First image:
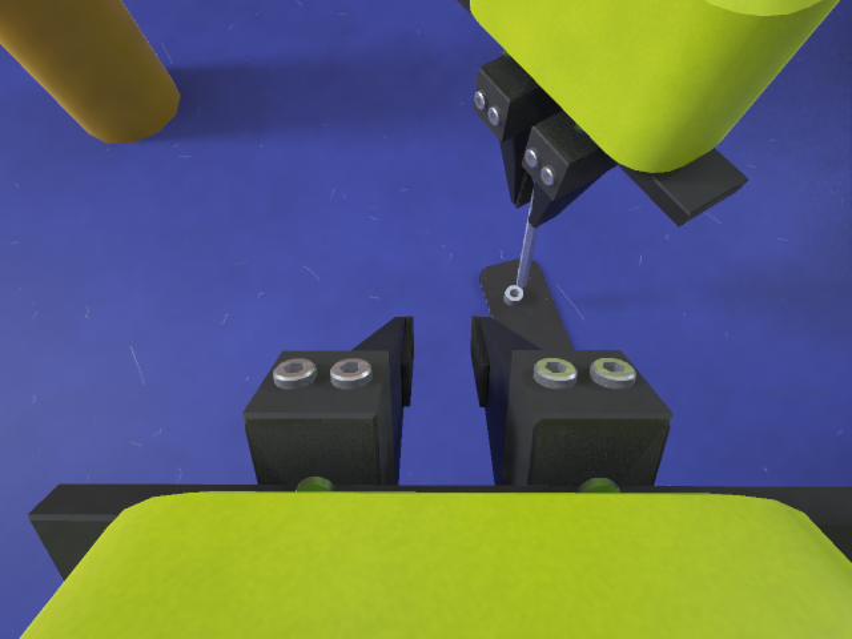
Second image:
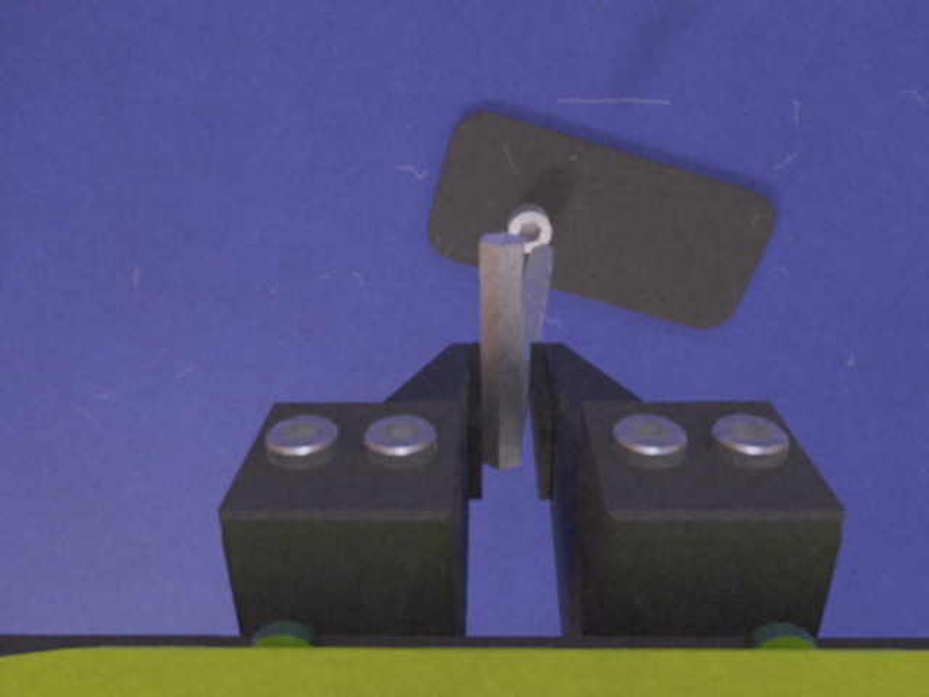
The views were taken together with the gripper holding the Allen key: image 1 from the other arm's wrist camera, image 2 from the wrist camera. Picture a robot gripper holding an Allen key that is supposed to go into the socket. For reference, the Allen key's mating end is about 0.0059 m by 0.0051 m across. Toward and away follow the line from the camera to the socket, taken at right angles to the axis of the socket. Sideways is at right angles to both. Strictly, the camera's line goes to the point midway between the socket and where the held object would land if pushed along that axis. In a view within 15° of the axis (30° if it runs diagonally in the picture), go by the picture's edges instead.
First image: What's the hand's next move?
Swing the Allen key's tail end 7 degrees to the right and 4 degrees nearer to the camera, pivoting on its tip. Roll it 17 degrees clockwise, as seen from its tail end. Move the Allen key 1.5 mm to the left and 1.4 mm further from the camera. Then guide it straight in.
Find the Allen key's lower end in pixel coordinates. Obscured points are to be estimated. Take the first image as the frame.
(521, 284)
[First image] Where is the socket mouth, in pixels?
(514, 293)
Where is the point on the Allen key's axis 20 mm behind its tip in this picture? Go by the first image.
(525, 264)
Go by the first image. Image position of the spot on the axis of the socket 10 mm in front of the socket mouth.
(517, 286)
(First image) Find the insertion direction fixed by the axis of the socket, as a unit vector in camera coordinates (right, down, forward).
[0.02, 0.35, 0.93]
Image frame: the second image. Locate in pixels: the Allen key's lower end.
(542, 254)
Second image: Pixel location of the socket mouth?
(530, 232)
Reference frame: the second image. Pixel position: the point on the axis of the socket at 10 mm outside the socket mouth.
(532, 244)
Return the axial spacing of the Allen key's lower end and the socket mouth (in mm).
16.7
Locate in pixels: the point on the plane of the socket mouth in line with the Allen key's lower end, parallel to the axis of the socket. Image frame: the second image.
(537, 233)
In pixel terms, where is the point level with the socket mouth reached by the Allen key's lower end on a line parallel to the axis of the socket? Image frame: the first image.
(515, 296)
